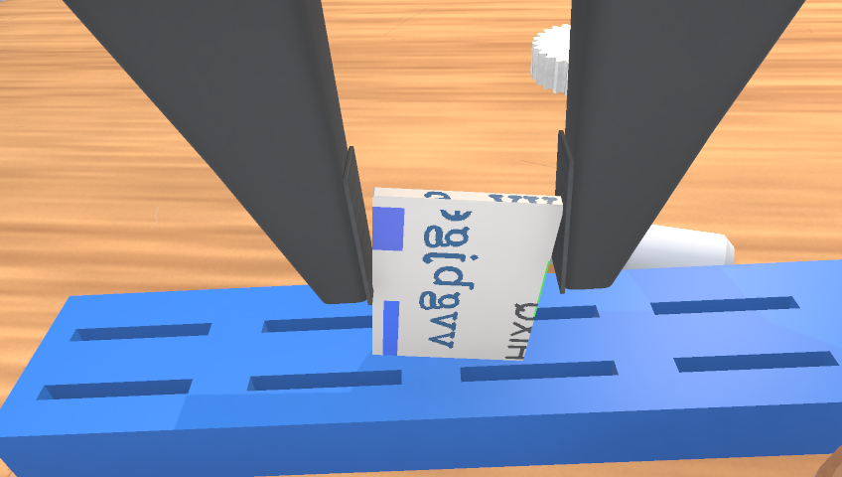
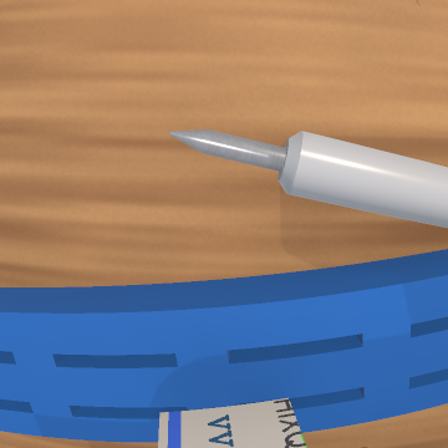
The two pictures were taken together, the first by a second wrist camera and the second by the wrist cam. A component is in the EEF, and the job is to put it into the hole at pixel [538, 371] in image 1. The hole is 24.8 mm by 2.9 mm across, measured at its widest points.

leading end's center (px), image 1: (447, 353)
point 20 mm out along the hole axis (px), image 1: (547, 279)
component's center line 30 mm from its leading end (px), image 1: (466, 208)
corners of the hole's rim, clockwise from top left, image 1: (459, 367), (613, 360), (618, 375), (461, 381)
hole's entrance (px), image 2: (300, 402)
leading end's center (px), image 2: (225, 410)
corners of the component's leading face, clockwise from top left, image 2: (159, 411), (288, 397), (288, 405), (162, 420)
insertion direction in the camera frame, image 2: [-0.08, -0.06, 0.99]
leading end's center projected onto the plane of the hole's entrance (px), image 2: (225, 401)
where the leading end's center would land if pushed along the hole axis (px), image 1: (448, 364)
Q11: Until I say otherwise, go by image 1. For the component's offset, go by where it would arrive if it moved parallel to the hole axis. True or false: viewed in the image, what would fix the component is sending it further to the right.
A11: True
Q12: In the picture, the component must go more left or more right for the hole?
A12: More right
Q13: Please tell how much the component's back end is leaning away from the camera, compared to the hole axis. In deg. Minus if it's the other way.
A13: -2
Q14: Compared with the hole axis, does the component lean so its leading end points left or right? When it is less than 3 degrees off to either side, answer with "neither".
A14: left
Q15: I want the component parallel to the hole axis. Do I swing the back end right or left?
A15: left
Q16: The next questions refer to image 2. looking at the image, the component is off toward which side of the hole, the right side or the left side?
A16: the left side
